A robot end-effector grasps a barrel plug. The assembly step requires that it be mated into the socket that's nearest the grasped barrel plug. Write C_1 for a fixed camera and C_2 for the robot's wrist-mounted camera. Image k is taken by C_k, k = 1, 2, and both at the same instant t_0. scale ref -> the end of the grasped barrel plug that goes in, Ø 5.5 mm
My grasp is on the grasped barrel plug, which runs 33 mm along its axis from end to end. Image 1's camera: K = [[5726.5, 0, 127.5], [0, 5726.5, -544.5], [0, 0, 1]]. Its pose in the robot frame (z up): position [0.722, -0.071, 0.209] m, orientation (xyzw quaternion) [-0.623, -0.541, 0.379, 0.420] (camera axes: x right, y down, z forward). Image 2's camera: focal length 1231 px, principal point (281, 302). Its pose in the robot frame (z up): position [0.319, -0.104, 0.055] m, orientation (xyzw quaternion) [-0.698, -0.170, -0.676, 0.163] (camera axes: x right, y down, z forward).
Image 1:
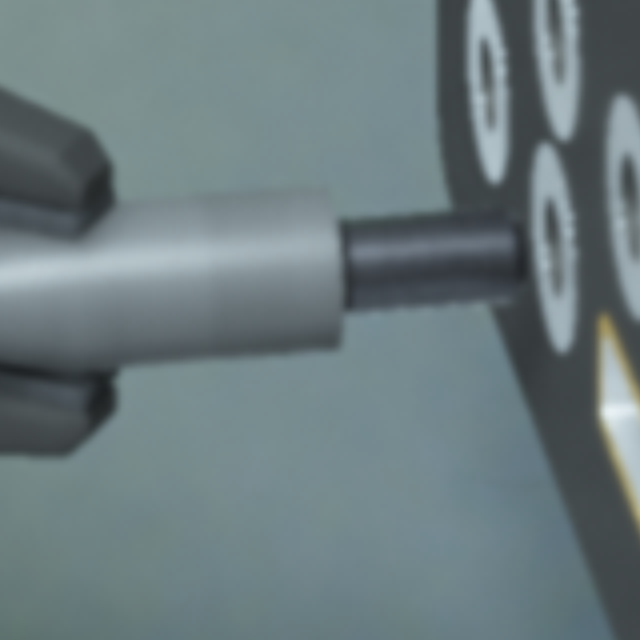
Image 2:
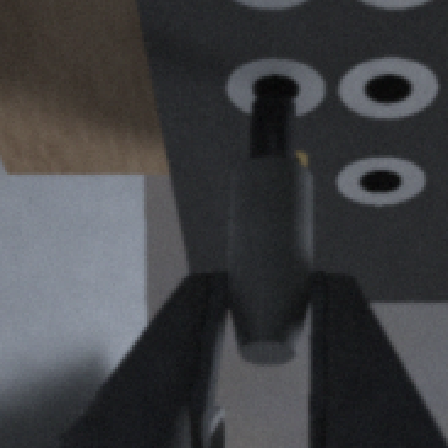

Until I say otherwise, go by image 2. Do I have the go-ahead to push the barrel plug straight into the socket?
Yes. It's lined up and straight, so push it straight in.
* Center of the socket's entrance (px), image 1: (554, 247)
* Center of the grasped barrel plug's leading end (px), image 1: (521, 252)
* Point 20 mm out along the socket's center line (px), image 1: (207, 275)
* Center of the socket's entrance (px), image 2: (275, 89)
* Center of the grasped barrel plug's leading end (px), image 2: (273, 102)
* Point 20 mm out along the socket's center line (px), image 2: (272, 232)
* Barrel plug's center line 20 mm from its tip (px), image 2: (270, 246)
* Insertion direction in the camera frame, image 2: [0.02, -0.89, 0.46]
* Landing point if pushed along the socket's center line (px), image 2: (274, 89)
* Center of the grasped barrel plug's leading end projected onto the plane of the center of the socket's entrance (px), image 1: (554, 250)
